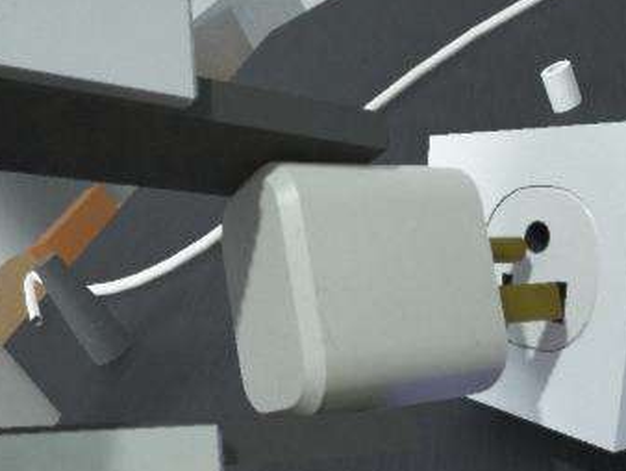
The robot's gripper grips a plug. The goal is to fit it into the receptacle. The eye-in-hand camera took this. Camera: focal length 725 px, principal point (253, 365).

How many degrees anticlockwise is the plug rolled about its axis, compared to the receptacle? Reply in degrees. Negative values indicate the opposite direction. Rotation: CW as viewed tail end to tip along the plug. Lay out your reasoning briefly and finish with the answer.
Across its tip, its midline runs from (516, 237) to (533, 325)
Matched to the receptacle, that would run from (529, 234) to (520, 325)
So it's rolled about 22° anticlockwise
So: 22

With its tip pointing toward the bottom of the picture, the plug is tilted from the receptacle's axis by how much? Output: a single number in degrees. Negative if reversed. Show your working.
Tip at (524, 280)
50 mm back along its center line: (282, 296)
If it were straight, that would be at (281, 305)
The difference has a component of 8.1 px toward the top of the picture
At about 6.66 px/mm, that's 8.1 / 6.66 = 1.2 mm
Its tail end leans asin(1.2 / 50) = 1° that way, so its tip points toward the bottom of the picture
So: 1

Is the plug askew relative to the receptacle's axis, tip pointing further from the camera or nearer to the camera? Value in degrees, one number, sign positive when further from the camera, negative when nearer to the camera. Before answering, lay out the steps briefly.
If it were straight, the plug would be seen about 44° from end-on
It's seen about 43° from end-on
Its tail end leans 44 - 43 = 1° nearer to the camera, so its tip points further from the camera
So: 1

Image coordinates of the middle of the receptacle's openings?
(534, 269)

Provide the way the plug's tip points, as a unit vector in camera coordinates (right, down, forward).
[0.89, -0.10, 0.44]

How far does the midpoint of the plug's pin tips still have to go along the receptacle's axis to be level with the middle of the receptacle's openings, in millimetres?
3.0 mm

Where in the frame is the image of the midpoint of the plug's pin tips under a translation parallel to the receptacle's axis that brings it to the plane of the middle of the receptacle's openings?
(536, 279)
